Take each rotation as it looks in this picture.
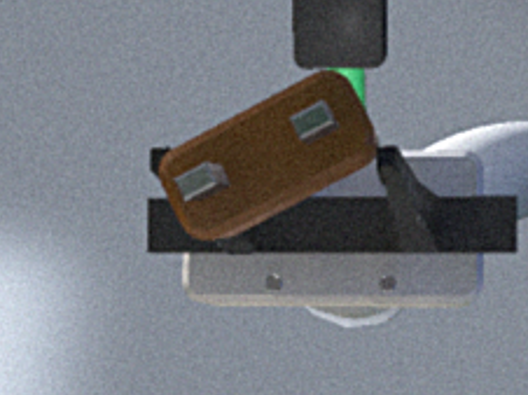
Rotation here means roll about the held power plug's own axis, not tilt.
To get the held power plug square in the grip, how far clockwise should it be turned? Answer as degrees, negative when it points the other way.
27

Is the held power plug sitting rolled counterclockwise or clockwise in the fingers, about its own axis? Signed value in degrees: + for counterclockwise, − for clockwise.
27
